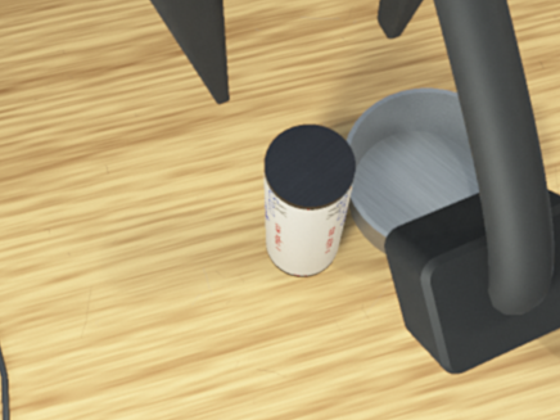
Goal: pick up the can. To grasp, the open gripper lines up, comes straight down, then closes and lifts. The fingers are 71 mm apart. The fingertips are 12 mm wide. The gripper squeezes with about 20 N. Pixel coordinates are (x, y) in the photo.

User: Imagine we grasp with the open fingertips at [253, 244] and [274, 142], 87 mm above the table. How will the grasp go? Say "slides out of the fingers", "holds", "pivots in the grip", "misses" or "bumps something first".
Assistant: slides out of the fingers
